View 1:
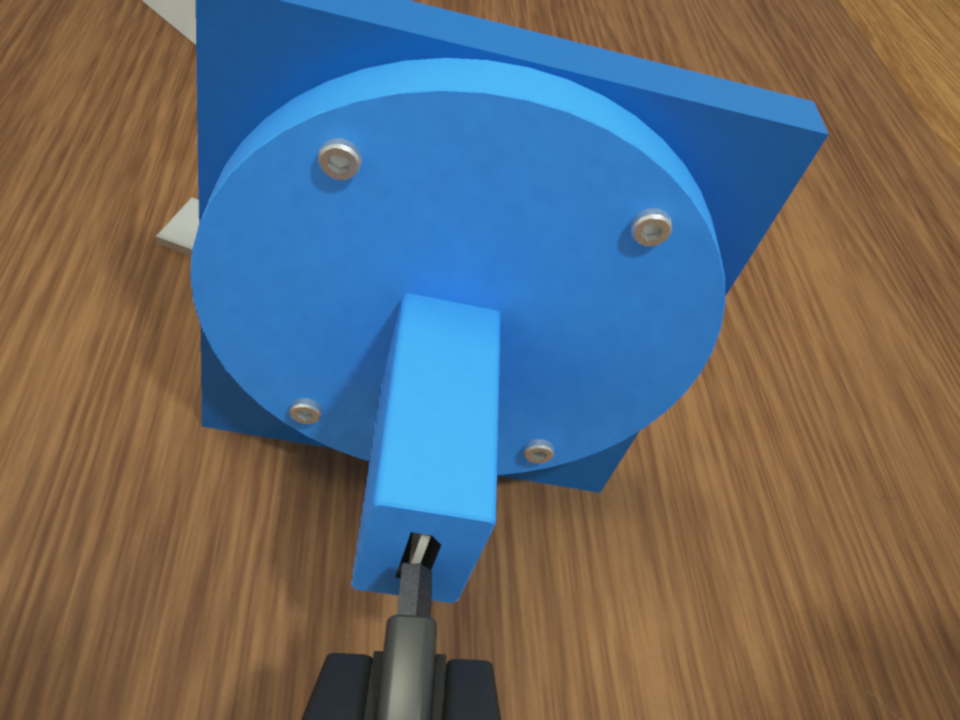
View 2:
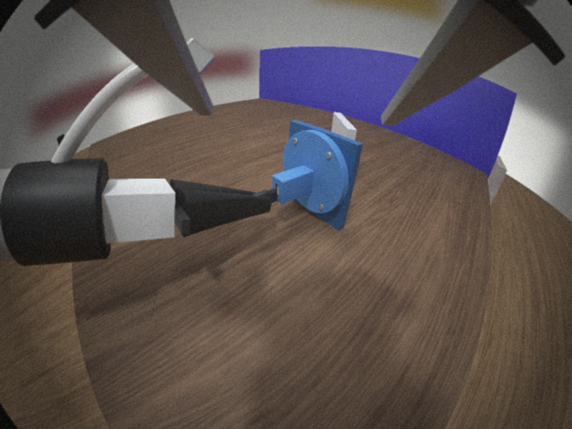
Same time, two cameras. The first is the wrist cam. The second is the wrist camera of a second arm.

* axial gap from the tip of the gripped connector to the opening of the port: 2.0 mm
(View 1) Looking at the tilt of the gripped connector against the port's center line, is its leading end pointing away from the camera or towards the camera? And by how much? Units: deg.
0 deg
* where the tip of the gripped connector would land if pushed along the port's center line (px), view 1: (418, 572)
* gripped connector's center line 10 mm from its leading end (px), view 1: (411, 646)
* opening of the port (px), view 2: (277, 190)
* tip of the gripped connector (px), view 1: (417, 584)
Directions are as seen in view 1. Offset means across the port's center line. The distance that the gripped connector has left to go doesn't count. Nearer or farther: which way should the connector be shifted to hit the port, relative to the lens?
Nearer
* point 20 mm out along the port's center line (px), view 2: (260, 196)
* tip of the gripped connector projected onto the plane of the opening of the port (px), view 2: (277, 194)
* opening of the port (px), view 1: (418, 558)
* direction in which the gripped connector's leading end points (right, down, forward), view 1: [0.04, -0.73, 0.68]
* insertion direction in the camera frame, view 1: [0.04, -0.73, 0.68]
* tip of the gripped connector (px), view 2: (275, 194)
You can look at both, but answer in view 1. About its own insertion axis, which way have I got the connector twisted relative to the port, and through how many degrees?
Counterclockwise, through 11 degrees.
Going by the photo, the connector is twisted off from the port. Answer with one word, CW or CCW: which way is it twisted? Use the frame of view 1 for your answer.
CCW
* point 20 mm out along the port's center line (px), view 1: (406, 689)
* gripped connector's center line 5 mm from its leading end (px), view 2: (271, 196)
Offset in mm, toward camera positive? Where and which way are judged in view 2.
-2.2 mm
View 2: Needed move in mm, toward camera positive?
2.2 mm
